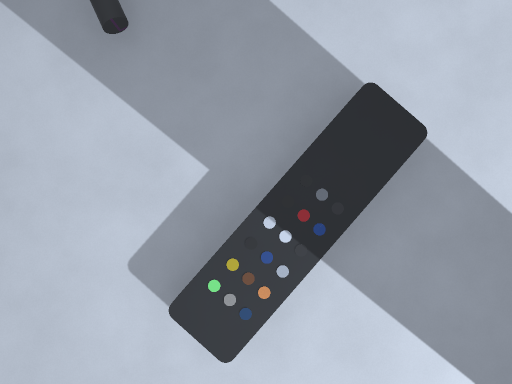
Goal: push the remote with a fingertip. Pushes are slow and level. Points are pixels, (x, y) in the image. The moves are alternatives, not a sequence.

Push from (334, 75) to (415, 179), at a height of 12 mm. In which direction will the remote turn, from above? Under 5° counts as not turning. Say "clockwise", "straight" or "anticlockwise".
clockwise

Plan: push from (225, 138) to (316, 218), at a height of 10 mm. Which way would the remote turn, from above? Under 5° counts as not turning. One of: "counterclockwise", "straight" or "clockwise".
clockwise

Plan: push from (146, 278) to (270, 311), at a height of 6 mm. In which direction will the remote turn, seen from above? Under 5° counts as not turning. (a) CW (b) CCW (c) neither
b

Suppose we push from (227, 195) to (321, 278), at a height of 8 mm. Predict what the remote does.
It slides, and turns counterclockwise by about 40° (seen from above).

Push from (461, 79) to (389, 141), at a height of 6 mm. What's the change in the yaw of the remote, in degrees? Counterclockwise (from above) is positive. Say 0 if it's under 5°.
0

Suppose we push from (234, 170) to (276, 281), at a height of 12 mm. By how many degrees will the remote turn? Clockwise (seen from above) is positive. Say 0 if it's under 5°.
-30

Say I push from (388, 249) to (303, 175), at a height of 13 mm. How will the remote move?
It slides, and turns counterclockwise by about 30° (seen from above).

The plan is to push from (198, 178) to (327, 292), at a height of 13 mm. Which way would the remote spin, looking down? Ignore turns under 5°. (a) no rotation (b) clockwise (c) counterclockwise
c

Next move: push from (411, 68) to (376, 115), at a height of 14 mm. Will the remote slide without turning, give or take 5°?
Yes.
